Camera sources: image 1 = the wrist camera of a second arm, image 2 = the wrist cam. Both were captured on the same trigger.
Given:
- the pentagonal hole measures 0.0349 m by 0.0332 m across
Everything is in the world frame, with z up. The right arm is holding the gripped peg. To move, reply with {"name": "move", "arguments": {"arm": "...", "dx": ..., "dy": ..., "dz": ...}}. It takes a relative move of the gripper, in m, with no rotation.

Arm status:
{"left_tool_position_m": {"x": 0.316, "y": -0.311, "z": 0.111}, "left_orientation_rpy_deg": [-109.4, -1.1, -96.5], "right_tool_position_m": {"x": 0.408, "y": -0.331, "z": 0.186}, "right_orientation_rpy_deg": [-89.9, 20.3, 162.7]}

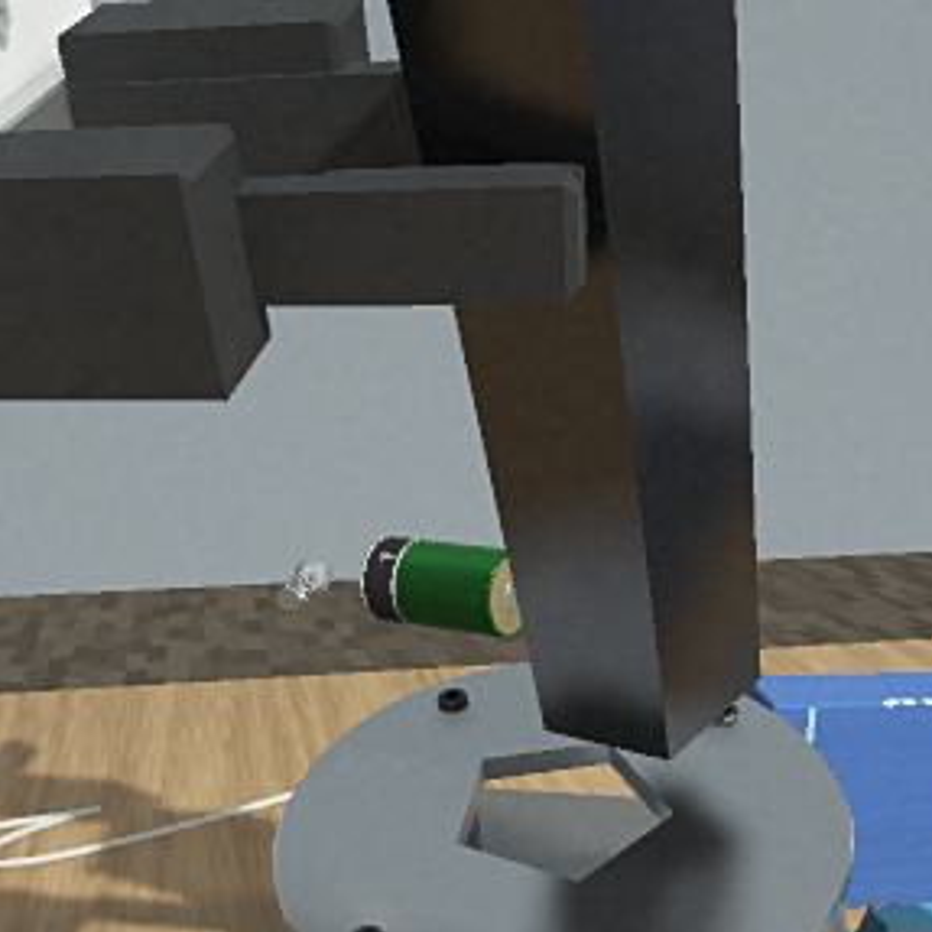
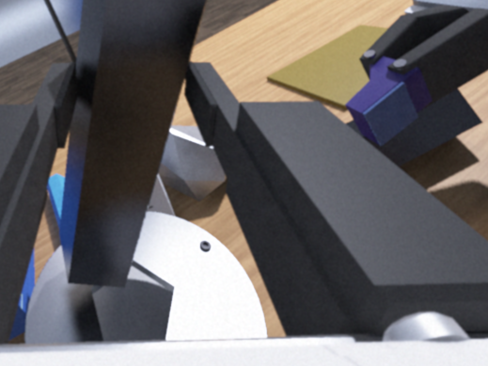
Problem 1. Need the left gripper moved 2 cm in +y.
{"name": "move", "arguments": {"arm": "left", "dx": 0.000, "dy": 0.020, "dz": 0.000}}
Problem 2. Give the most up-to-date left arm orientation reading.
[-109.4, -1.1, -96.5]
